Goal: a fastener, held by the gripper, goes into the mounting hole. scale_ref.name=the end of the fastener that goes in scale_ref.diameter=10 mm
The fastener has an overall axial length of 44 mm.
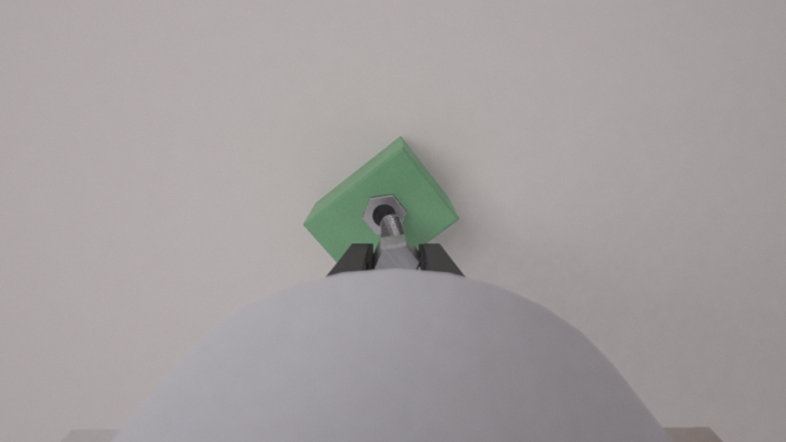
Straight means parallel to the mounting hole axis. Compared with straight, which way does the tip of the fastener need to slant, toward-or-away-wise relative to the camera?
Away from the camera

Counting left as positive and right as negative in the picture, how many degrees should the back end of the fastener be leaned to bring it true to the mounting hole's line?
2°

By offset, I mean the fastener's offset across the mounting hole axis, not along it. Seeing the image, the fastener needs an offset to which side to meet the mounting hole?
The left

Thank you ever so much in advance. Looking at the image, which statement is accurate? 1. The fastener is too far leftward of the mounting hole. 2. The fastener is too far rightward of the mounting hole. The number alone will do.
2

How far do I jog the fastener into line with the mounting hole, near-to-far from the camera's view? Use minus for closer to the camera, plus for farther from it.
-2.7 mm

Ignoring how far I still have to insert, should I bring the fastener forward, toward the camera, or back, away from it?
I should bring it forward.
